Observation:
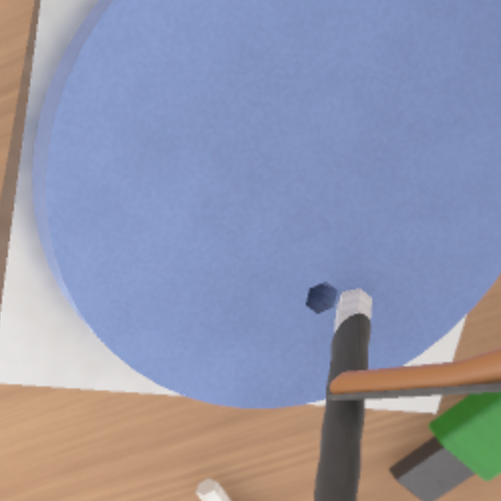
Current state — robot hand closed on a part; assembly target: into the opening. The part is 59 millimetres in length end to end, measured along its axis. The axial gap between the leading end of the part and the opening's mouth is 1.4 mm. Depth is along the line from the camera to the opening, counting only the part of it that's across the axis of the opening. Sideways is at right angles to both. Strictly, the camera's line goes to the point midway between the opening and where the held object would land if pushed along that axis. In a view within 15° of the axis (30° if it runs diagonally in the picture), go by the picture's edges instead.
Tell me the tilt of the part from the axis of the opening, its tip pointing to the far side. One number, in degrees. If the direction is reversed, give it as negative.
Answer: 15

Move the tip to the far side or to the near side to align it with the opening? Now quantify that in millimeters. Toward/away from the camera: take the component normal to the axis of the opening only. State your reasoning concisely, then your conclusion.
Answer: Tip at (354, 300), opening at (321, 297)
Gap along the axis ≈ 1.4 mm
Pushed straight in, it lands at (350, 299)
Its miss has a component of 25.3 px to the far side
Scale that way ≈ 5.66 px/mm
Offset = 25.3 / 5.66 = 4.5 mm
=> near side, 4.5 mm

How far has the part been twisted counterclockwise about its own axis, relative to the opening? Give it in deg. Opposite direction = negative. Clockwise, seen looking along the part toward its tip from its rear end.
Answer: 0

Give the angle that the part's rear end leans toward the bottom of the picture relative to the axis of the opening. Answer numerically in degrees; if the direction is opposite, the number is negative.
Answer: 30
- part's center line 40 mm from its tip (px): (338, 461)
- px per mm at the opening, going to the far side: 5.7
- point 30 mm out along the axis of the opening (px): (423, 344)
